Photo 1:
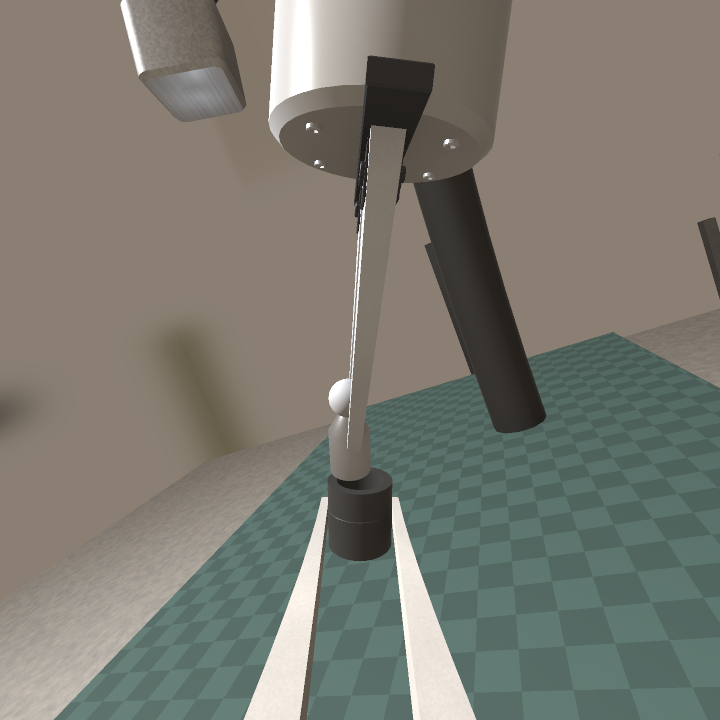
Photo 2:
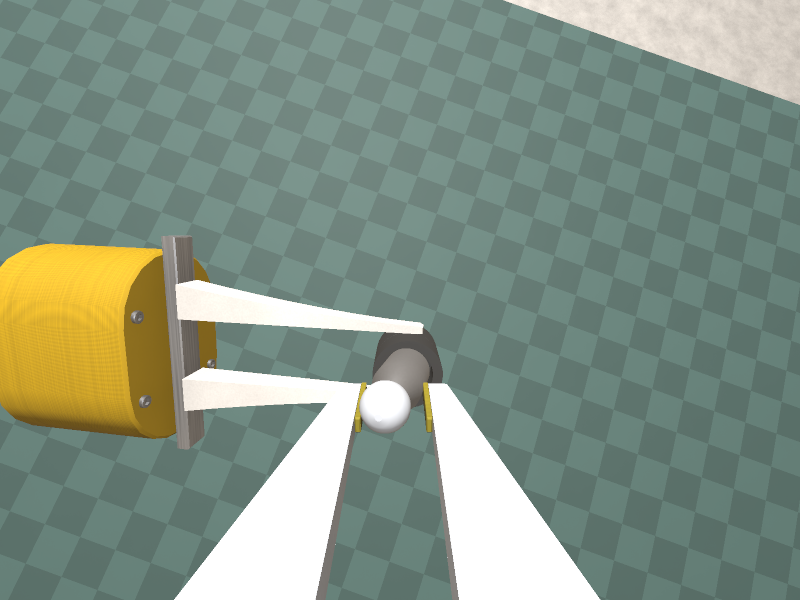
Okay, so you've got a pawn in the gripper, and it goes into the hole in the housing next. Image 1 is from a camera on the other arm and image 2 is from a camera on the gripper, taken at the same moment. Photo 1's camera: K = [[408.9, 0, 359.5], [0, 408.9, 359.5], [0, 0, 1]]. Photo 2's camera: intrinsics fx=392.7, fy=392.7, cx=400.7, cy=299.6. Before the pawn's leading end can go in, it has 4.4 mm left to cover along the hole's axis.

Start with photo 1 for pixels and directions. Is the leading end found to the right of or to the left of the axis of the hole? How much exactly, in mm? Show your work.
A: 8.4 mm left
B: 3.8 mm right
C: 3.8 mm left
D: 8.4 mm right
Leading end at [350, 469], hole at [359, 479]
Gap along the axis ≈ 4.4 mm
Pushed straight in, it lands at [350, 479]
Its miss has a component of 9.3 px to the left
Scale that way ≈ 2.46 px/mm
Offset = 9.3 / 2.46 = 3.8 mm
Final answer: C
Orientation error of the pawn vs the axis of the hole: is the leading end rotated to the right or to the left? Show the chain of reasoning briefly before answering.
Leading end at [350, 469]
30 mm back along its center line: [348, 402]
If it were straight, that would be at [350, 396]
The difference has a component of 2.1 px to the left
At about 2.59 px/mm, that's 2.1 / 2.59 = 0.8 mm
Its rear end leans asin(0.8 / 30) = 2° that way, so its leading end points to the right
Final answer: right
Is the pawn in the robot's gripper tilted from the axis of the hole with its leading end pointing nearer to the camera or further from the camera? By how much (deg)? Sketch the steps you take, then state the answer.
If it were straight, the pawn would be seen about 67° from end-on
It's seen about 54° from end-on
Its rear end leans 67 - 54 = 13° nearer to the camera, so its leading end points further from the camera
Final answer: 13 degrees further
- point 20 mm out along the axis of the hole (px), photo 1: [359, 431]
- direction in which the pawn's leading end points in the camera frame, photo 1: [0.02, 0.93, 0.35]
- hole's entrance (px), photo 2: [407, 375]
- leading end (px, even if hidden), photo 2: [407, 369]
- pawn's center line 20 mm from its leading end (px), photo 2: [394, 390]
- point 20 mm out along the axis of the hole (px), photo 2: [408, 398]
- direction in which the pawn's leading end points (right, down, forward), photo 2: [0.21, -0.15, 0.97]
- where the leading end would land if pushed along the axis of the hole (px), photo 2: [407, 365]
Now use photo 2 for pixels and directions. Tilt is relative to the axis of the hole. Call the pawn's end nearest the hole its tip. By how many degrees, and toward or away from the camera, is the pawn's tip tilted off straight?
2 degrees, away from the camera.
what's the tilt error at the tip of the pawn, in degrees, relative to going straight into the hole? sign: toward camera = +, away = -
-2°
